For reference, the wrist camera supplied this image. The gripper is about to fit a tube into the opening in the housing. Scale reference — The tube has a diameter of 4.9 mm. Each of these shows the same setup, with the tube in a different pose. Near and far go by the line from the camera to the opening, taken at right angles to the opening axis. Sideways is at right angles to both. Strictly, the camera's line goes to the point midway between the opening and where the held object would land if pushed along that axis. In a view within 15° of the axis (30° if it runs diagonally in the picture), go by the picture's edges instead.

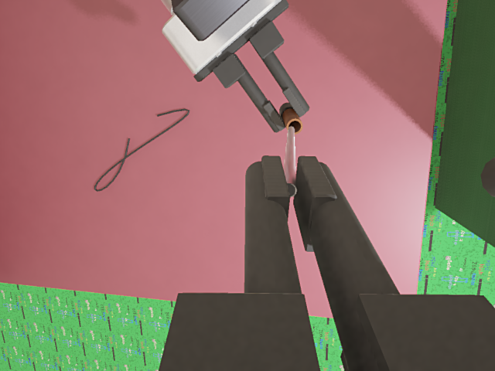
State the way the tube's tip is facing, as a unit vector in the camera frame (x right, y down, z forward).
[0.15, -0.31, 0.94]
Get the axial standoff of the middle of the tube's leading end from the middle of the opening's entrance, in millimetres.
6

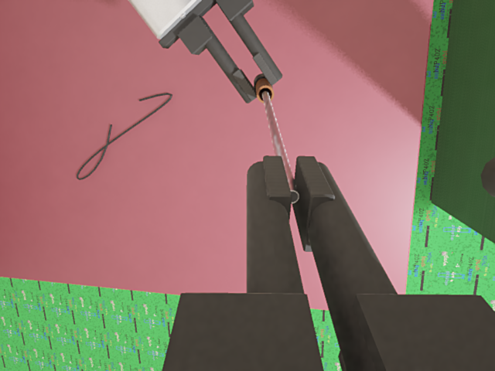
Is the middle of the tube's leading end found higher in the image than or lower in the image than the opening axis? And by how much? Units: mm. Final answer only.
0 mm
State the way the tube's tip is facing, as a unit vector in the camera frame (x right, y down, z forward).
[0.00, -0.49, 0.87]
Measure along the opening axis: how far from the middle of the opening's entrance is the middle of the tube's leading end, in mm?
Can't tell exactly from nearly end-on: roughly 0 to 12 mm. A side view would help.

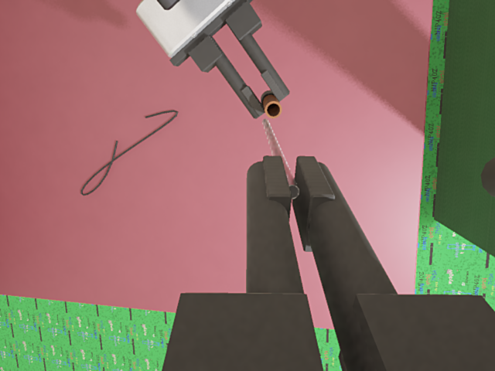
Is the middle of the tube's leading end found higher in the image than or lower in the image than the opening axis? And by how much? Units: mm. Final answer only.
9 mm lower
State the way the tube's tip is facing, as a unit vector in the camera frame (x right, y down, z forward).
[0.00, -0.36, 0.93]
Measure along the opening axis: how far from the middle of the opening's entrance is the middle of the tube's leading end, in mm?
Can't tell exactly from nearly end-on: roughly 0 to 12 mm. A side view would help.

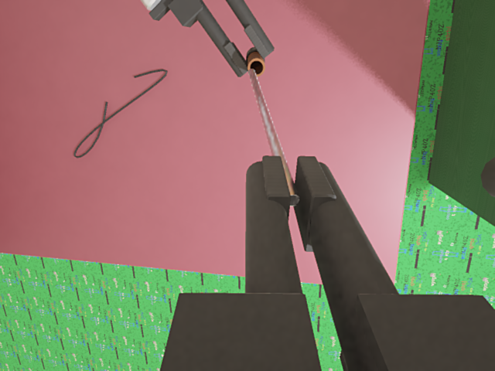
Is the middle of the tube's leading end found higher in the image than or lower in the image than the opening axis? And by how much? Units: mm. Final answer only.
1 mm lower
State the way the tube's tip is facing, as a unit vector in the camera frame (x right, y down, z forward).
[-0.08, -0.59, 0.80]
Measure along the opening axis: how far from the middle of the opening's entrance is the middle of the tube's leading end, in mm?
Can't tell exactly from nearly end-on: roughly 0 to 24 mm. A side view would help.

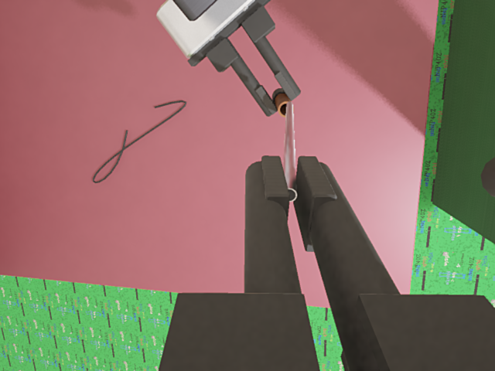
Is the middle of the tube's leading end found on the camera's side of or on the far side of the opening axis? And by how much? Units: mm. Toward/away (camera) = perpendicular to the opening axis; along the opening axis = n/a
7 mm to the camera's side
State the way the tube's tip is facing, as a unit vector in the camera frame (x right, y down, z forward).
[0.13, -0.44, 0.89]
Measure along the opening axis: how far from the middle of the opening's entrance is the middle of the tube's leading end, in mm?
Can't tell exactly at this size: roughly 3 to 29 mm. A closer look would help.

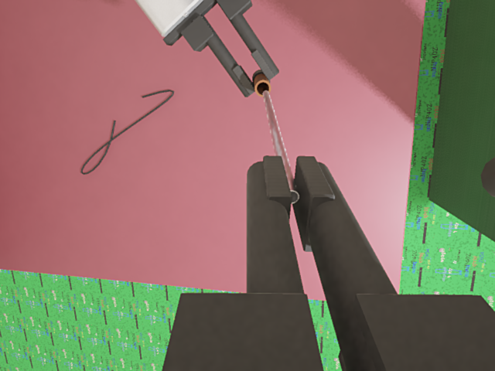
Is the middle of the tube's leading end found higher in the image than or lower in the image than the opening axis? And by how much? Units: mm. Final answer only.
0 mm
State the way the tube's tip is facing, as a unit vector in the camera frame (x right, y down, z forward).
[0.00, -0.50, 0.87]
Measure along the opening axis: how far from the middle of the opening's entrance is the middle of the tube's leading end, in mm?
Can't tell exactly from nearly end-on: roughly 5 to 31 mm. A side view would help.

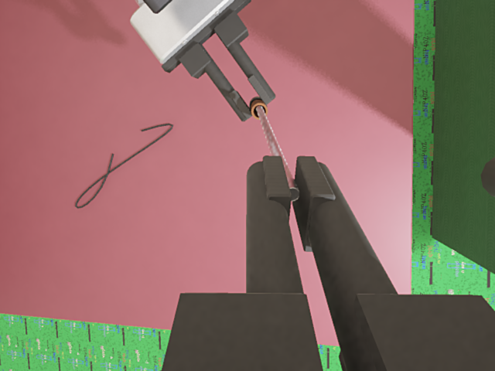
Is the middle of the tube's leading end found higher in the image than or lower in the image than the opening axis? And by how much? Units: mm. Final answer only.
3 mm higher
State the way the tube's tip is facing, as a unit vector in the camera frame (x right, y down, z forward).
[-0.03, -0.42, 0.91]
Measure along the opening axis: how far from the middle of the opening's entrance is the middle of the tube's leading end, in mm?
Can't tell exactly from nearly end-on: roughly 0 to 21 mm. A side view would help.

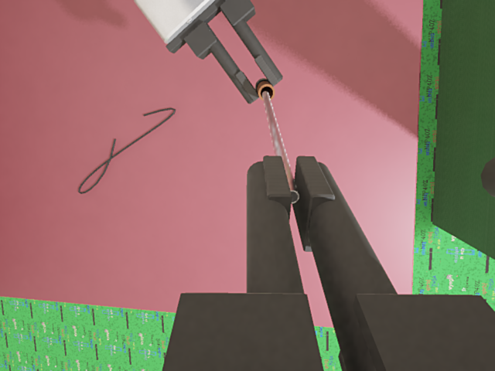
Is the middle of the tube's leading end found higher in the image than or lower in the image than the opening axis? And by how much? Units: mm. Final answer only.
0 mm
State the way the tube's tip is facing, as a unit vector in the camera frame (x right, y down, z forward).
[0.00, -0.49, 0.87]
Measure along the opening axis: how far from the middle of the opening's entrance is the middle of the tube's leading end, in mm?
Can't tell exactly from nearly end-on: roughly 0 to 23 mm. A side view would help.
